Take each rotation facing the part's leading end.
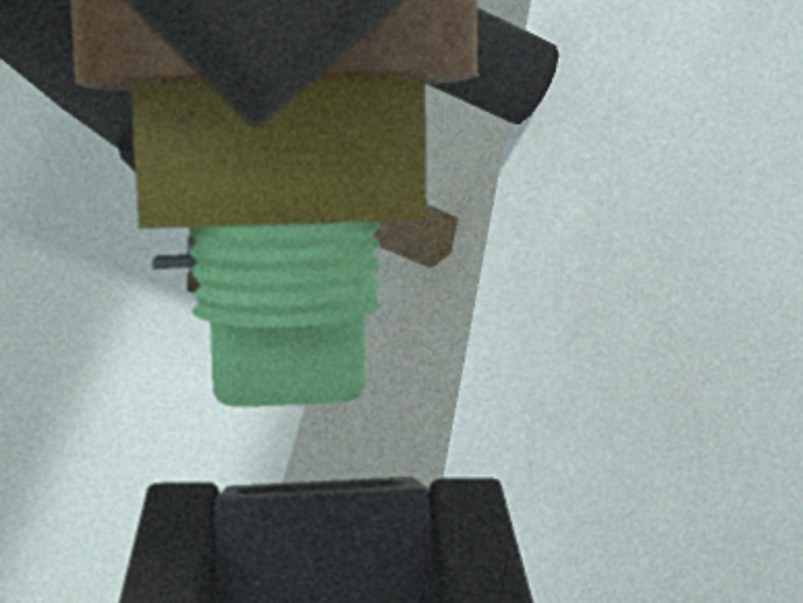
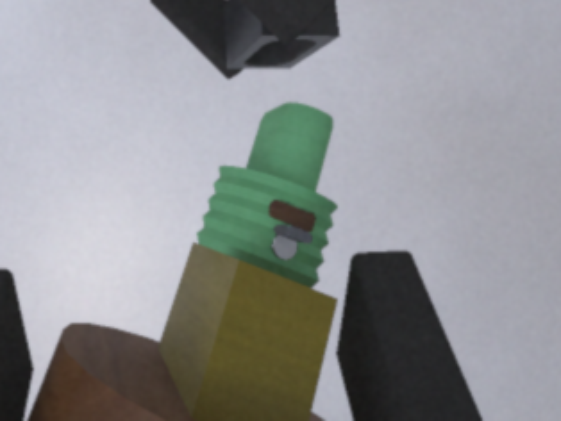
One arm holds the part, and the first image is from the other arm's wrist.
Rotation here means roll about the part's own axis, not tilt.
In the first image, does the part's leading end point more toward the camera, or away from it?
Away
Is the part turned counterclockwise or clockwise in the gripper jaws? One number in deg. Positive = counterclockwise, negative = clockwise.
+9
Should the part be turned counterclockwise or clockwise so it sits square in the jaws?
Clockwise
